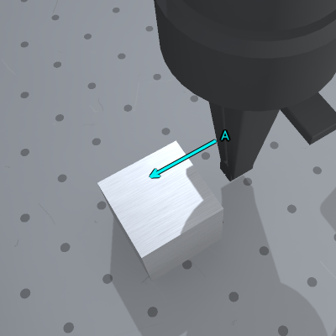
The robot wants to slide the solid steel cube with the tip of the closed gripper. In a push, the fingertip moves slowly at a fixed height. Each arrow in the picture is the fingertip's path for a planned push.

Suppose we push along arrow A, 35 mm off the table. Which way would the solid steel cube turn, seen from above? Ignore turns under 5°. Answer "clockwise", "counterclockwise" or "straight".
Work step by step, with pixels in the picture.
The push goes from (215, 141) to (151, 176).
In the picture, it goes mostly left.
The center of mass is at (163, 212). Projected to the push's height, it's at (162, 207).
The push's line passes above the center of mass.
Pushing left, above the center of mass, turns it counterclockwise.
Answer: counterclockwise
